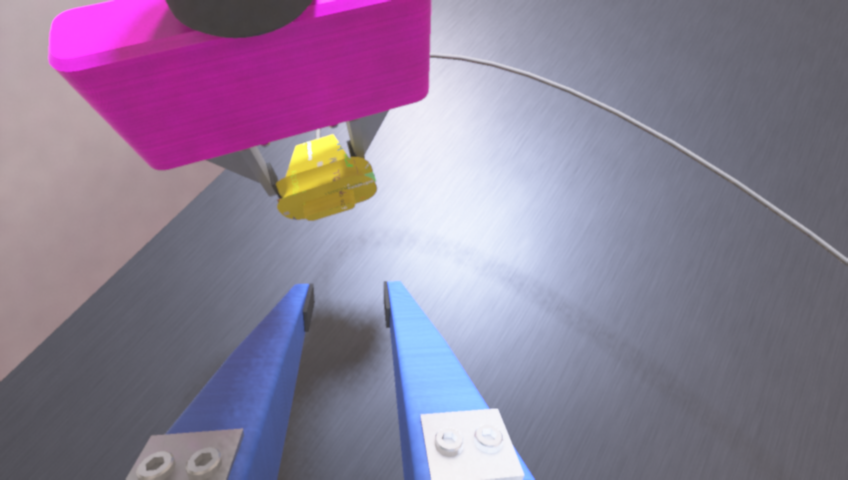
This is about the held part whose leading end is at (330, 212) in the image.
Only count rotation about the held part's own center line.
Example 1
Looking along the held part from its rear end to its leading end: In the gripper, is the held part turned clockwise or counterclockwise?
clockwise
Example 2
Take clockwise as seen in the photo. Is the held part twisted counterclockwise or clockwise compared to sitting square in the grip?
counterclockwise
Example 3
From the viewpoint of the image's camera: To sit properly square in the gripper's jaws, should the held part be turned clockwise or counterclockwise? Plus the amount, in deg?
9° clockwise
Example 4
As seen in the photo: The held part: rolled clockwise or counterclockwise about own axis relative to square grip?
counterclockwise
